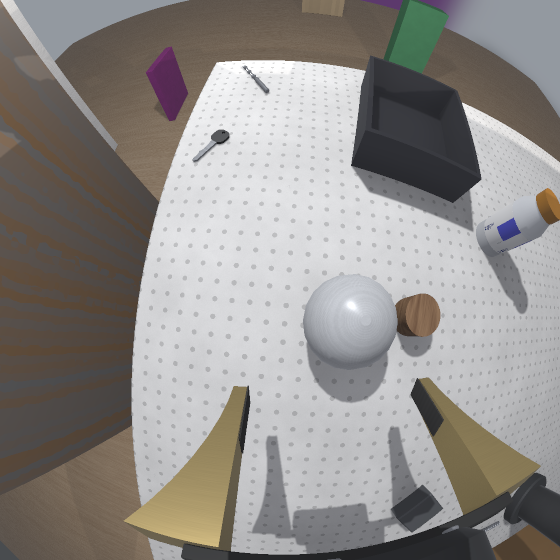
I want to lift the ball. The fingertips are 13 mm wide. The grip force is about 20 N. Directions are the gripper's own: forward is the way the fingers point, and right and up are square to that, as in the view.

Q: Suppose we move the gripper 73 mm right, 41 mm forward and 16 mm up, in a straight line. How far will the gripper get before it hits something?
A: About 55 mm

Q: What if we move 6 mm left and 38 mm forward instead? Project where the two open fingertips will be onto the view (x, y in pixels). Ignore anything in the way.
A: (247, 352) and (383, 350)

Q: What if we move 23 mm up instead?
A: (246, 359) and (425, 353)
